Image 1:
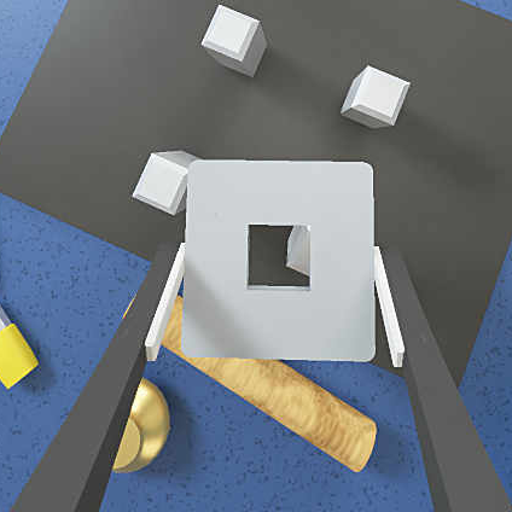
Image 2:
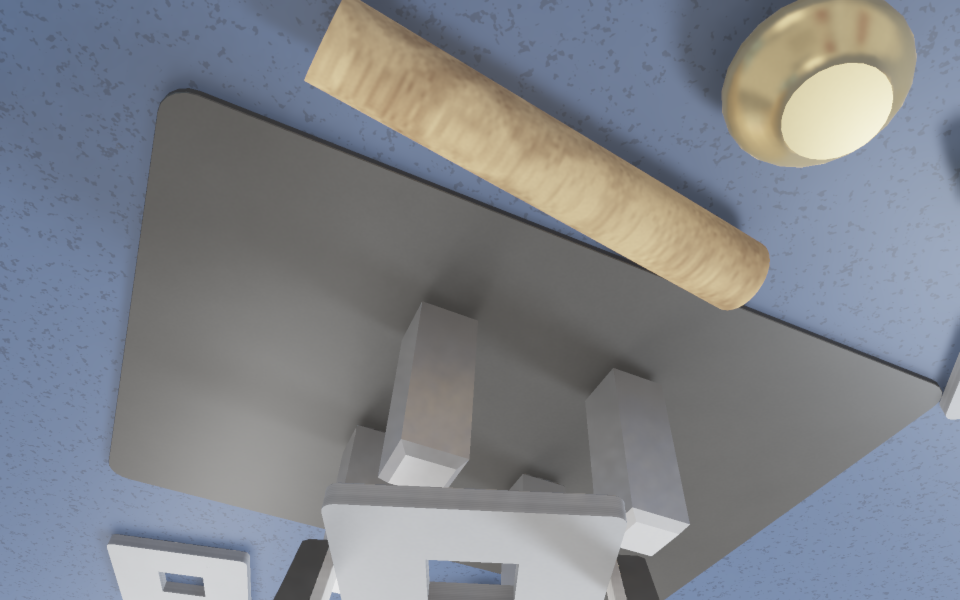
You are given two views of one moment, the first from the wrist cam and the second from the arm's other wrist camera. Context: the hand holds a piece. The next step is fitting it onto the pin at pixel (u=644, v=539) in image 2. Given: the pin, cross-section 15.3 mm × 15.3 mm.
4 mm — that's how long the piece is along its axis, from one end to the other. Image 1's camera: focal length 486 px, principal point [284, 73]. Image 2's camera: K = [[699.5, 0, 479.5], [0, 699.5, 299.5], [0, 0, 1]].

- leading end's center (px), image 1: [279, 254]
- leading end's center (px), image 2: [472, 562]
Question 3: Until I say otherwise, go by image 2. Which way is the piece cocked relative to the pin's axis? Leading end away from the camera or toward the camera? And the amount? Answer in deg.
0°
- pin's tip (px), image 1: [161, 184]
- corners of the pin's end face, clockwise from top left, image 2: [610, 544], [636, 521], [679, 534], [651, 556]
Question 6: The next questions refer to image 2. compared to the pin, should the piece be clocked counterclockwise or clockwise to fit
clockwise
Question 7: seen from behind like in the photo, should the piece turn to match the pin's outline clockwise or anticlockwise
clockwise
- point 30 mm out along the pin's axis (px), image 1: [130, 194]
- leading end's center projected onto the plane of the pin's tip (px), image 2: [476, 488]
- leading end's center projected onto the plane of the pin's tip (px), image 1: [281, 241]
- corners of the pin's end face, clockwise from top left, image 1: [152, 161], [184, 175], [169, 207], [138, 193]
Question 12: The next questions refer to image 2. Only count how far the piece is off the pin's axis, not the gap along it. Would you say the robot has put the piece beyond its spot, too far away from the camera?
No
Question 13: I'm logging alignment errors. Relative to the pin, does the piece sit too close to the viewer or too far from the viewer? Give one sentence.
It sits too close to the viewer.
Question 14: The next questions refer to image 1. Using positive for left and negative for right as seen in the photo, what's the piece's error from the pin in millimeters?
-39.2 mm
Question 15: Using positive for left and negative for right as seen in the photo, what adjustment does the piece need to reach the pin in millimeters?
+39.2 mm
